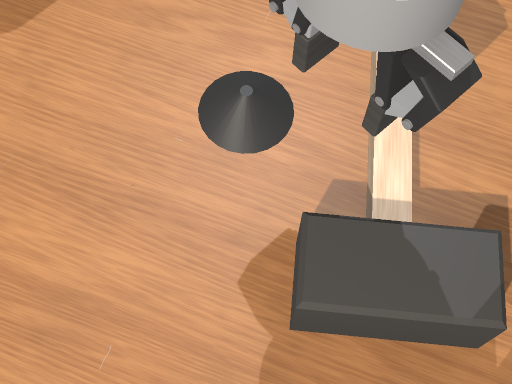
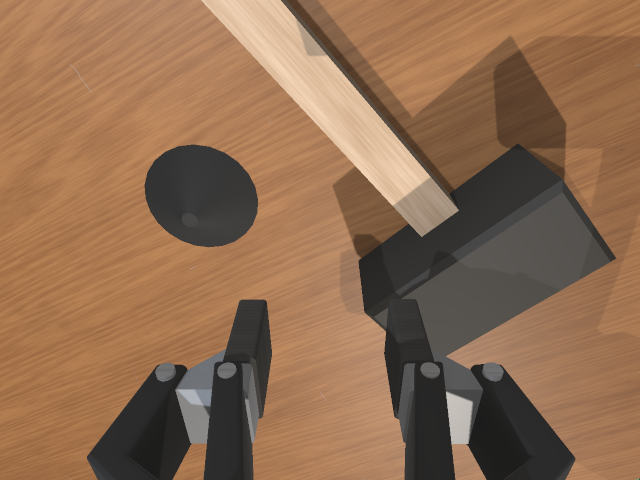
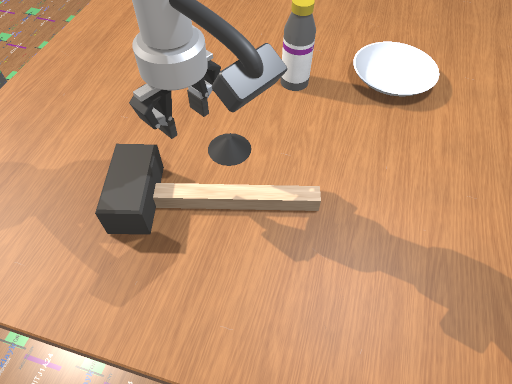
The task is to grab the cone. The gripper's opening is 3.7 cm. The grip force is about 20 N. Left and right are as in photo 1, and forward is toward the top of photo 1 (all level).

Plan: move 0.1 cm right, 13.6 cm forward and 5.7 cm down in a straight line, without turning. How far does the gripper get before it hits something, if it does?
All the way
